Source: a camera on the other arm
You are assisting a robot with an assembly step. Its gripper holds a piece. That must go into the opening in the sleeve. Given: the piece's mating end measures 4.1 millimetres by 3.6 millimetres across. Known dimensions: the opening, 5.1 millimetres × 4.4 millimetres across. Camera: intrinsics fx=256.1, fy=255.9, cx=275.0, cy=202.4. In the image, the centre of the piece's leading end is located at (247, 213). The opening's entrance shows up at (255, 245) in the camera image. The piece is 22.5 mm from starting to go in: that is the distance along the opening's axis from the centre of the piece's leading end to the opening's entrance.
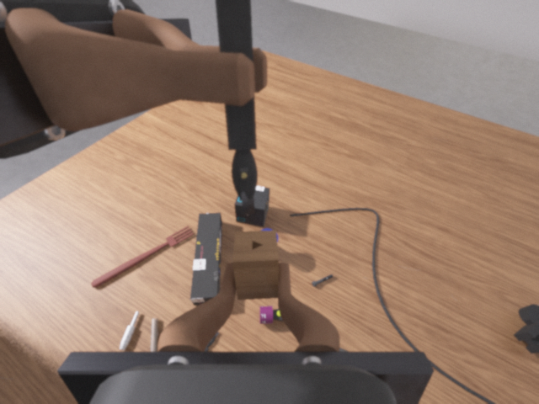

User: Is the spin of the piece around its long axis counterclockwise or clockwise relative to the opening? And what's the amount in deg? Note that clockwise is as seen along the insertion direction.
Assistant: Unclear from this view: probably between 12 degrees clockwise and 19 degrees counterclockwise. I'd look again from closer, or from another side.

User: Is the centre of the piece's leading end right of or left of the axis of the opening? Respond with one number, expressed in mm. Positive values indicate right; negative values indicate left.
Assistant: -2.3

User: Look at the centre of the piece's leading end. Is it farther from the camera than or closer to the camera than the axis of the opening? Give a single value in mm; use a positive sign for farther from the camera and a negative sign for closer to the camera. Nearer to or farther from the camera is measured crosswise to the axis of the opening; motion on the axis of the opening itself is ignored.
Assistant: -8.1

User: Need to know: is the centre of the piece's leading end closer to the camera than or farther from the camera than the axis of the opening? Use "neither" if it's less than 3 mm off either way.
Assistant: Closer

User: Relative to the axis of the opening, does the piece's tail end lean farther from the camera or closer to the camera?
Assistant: Farther

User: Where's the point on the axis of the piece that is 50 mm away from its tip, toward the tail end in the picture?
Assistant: (234, 14)

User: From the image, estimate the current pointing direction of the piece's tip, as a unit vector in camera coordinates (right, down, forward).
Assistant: [0.01, 0.90, 0.43]

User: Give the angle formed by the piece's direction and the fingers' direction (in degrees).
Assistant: 86 degrees

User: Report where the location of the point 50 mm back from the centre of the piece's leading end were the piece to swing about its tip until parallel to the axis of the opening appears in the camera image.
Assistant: (232, 8)

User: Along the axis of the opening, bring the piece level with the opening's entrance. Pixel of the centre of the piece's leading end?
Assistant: (250, 261)
